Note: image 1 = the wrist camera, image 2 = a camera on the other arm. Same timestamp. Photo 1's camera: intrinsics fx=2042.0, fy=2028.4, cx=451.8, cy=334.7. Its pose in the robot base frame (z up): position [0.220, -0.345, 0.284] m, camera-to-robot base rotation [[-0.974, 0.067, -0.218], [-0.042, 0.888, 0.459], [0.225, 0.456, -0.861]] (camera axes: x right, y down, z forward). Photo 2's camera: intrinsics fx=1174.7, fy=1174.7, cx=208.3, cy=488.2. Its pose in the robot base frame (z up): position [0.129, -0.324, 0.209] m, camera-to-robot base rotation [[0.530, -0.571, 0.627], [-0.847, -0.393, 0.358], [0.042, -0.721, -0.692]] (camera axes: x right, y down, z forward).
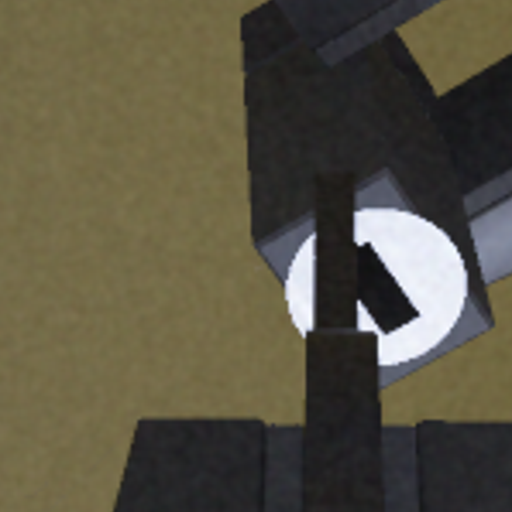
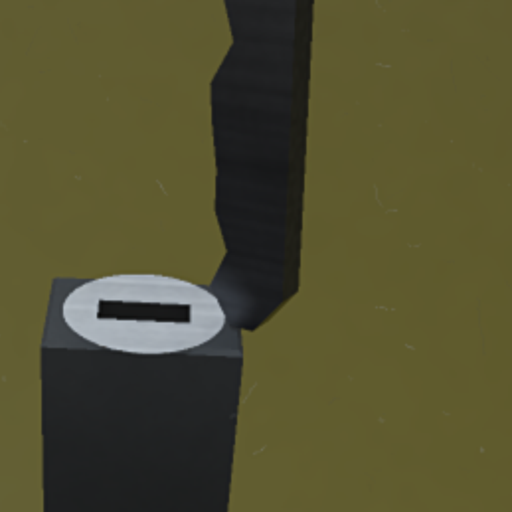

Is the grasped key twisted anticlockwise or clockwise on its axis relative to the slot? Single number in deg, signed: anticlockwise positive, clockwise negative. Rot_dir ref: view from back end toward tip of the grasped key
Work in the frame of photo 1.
-33
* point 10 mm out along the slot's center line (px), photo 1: (387, 358)
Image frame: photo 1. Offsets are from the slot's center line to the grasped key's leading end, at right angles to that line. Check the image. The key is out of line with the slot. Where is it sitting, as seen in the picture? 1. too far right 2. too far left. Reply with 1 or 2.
2
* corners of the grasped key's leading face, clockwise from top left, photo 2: (229, 326), (246, 314), (269, 320), (253, 331)
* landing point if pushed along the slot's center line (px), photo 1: (333, 191)
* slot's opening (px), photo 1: (376, 289)
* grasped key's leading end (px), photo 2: (249, 323)
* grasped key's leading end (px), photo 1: (333, 193)
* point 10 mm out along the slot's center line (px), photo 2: (149, 194)
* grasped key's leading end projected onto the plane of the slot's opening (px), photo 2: (249, 326)
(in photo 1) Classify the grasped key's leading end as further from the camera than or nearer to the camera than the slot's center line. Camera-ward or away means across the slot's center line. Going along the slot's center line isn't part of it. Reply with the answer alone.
nearer
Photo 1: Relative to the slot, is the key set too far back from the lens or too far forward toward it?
Too far forward toward the lens, 8.3 mm.
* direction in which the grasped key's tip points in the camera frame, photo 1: [-0.05, -0.58, 0.81]
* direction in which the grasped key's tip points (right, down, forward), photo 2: [-0.01, 0.85, 0.52]
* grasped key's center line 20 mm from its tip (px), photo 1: (334, 360)
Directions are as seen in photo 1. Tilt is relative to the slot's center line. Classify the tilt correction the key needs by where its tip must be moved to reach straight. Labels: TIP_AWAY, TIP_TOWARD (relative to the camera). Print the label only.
TIP_AWAY
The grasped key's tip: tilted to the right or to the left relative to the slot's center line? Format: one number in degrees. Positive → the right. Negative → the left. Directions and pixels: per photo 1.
4
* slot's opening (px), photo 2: (144, 312)
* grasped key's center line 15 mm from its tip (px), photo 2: (255, 132)
